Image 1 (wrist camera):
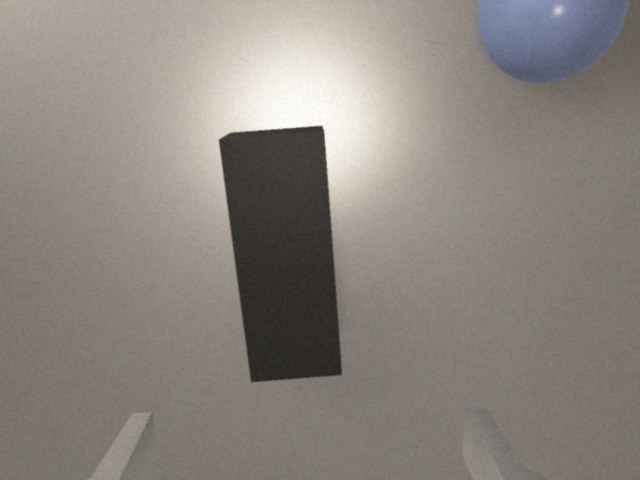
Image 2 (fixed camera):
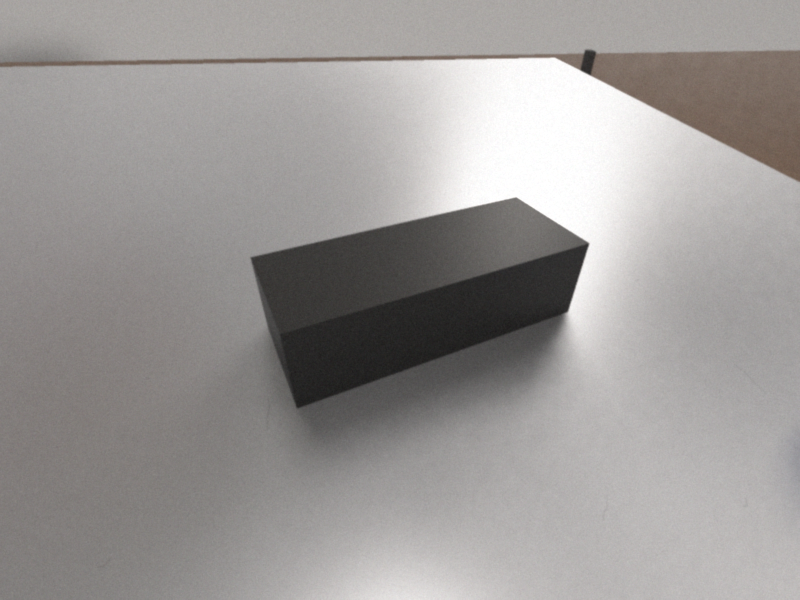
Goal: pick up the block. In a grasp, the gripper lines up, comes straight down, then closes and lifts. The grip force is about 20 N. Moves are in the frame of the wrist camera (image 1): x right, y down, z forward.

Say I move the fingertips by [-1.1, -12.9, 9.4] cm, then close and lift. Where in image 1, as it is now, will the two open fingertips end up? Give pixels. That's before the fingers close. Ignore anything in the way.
[193, 111] and [389, 111]

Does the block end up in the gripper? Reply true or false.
false

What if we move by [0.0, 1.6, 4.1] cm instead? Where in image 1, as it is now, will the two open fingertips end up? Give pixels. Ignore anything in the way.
[189, 434] and [434, 430]

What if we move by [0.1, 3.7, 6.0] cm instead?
[201, 467] and [427, 462]

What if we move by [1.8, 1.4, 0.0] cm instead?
[212, 479] and [519, 473]
